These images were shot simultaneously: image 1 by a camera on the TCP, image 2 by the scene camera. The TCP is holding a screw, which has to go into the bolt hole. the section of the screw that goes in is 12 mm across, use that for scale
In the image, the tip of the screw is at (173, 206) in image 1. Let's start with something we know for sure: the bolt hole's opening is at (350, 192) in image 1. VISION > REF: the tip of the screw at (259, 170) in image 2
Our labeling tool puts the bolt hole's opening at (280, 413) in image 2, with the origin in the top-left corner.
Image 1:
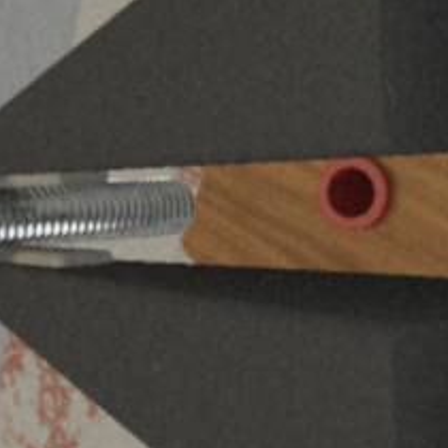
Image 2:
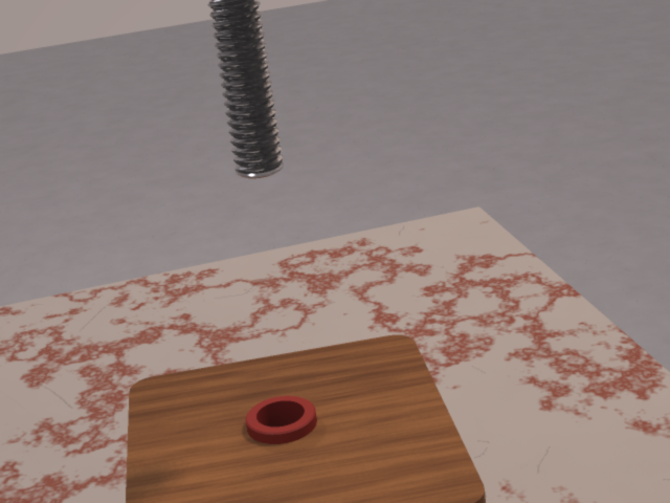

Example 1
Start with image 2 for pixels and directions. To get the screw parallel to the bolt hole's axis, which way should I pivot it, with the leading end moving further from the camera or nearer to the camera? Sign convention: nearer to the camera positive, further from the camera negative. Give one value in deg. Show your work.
Leading end at (259, 170)
30 mm back along its center line: (240, 48)
If it were straight, that would be at (241, 47)
The difference has a component of 0.8 px nearer to the camera
At about 0.96 px/mm, that's 0.8 / 0.96 = 0.8 mm
Its back end leans asin(0.8 / 30) = 2° that way, so its leading end points further from the camera
=> 2

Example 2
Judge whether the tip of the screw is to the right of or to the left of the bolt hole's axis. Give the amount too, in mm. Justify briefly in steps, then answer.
Leading end at (259, 170), bolt hole at (280, 413)
Gap along the axis ≈ 66.5 mm
Pushed straight in, it lands at (294, 407)
Its miss has a component of 15.1 px to the right
Scale that way ≈ 3.81 px/mm
Offset = 15.1 / 3.81 = 4.0 mm
=> right, 4.0 mm

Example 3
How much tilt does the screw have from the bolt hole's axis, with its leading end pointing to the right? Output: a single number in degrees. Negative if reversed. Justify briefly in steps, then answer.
Leading end at (259, 170)
30 mm back along its center line: (240, 48)
If it were straight, that would be at (241, 47)
The difference has a component of 0.8 px to the left
At about 4.37 px/mm, that's 0.8 / 4.37 = 0.2 mm
Its back end leans asin(0.2 / 30) = 0° that way
=> 0

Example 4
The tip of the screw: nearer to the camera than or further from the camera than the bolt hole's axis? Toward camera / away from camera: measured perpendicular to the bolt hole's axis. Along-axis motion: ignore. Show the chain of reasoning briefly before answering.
Image 2: leading end at (259, 170), bolt hole at (280, 413)
Image 1: leading end at (173, 206), bolt hole at (350, 192)
Let g be the gap along the axis, d the offset away from image 2's camera, and s the offset to the right in image 2
s ≈ 4.0 mm
In image 2 it looks 58.0 mm out along the axis: 0.86 g + 0.52 d = 58.0
In image 1 it looks -0.3 mm across the axis (down is positive): 0.85 d - 0.53 s = -0.3
Solving: g = 66.1 mm, d = 2.1 mm
=> further

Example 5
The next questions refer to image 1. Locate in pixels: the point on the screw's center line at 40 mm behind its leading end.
(43, 213)

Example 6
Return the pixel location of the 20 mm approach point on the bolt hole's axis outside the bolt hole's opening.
(308, 196)

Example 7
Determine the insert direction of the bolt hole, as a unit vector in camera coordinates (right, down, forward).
[0.71, -0.06, 0.70]

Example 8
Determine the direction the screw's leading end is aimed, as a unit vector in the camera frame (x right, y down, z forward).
[0.70, -0.04, 0.72]

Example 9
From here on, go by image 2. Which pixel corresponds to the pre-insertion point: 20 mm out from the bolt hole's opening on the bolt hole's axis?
(270, 346)

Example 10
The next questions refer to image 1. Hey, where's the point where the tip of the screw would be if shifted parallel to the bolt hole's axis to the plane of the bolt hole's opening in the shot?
(333, 193)
